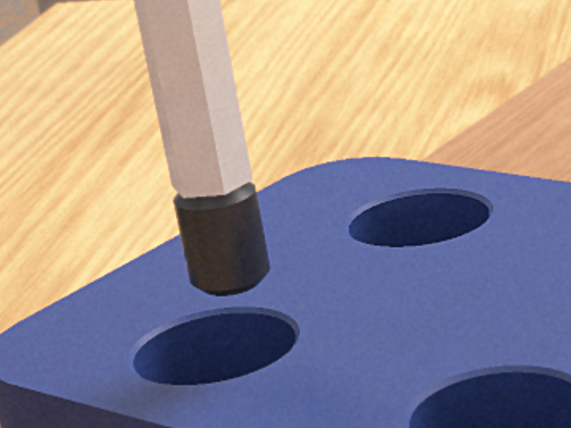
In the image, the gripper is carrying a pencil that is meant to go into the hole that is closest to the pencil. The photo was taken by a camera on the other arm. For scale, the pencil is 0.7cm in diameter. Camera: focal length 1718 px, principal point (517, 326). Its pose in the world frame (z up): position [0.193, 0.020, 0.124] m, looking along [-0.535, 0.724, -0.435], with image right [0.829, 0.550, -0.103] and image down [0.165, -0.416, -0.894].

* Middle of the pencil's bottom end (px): (232, 283)
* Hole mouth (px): (214, 344)
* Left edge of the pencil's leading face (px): (203, 289)
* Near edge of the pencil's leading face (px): (234, 295)
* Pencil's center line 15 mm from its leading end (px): (199, 119)
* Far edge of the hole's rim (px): (208, 312)
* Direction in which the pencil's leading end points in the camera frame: [0.10, 0.89, 0.44]
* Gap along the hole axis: 6.6 mm
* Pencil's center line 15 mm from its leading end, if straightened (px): (200, 119)
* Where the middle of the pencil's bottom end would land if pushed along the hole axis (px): (245, 351)
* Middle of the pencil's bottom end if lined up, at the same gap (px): (200, 277)
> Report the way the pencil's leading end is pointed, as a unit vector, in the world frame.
[0.00, 0.00, -1.00]
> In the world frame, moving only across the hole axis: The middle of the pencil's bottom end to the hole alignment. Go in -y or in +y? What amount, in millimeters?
0.0 mm
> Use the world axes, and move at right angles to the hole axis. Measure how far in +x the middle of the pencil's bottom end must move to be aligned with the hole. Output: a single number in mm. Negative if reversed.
-3.8
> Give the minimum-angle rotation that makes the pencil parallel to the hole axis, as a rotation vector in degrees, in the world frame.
[0, 0, 0]
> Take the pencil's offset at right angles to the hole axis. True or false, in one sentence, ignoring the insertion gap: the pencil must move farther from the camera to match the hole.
True, it must move farther from the camera.
